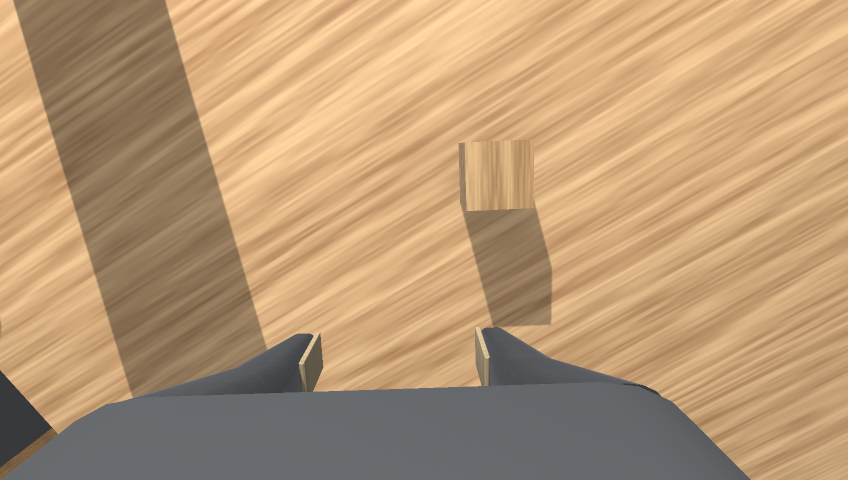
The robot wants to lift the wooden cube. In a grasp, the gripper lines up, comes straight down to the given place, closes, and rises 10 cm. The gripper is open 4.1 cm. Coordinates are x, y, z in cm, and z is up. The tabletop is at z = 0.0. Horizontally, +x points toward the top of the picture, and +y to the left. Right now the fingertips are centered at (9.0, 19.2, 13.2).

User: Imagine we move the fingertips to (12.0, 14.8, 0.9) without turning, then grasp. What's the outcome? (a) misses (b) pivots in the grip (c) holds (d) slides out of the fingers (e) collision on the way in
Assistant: c

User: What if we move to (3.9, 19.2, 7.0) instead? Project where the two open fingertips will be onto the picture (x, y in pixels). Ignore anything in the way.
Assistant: (359, 391) and (453, 388)

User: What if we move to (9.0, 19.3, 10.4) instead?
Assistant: (339, 310) and (463, 306)

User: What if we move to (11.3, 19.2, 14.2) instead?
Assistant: (308, 275) and (482, 269)
